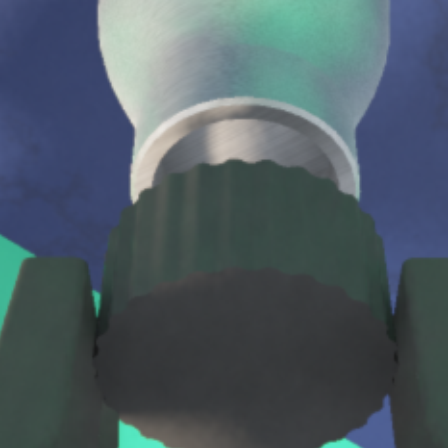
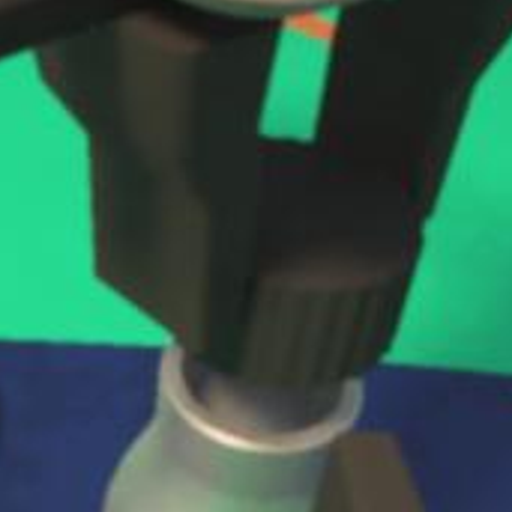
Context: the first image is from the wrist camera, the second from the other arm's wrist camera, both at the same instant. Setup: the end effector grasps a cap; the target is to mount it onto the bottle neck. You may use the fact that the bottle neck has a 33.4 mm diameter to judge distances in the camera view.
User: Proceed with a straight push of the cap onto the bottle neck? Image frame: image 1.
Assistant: Yes. It's lined up and straight, so push it straight on.
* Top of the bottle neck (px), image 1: (245, 197)
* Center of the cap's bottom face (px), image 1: (246, 270)
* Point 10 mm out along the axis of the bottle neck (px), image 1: (246, 244)
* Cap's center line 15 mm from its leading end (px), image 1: (246, 354)
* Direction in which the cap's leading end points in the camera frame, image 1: [-0.03, -0.78, 0.62]
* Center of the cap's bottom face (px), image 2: (276, 302)
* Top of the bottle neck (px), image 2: (263, 371)
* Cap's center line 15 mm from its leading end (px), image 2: (291, 225)
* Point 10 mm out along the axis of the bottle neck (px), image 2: (272, 327)
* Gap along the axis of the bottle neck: 15.1 mm
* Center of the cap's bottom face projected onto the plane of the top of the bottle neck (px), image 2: (263, 371)
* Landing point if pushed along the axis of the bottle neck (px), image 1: (245, 196)
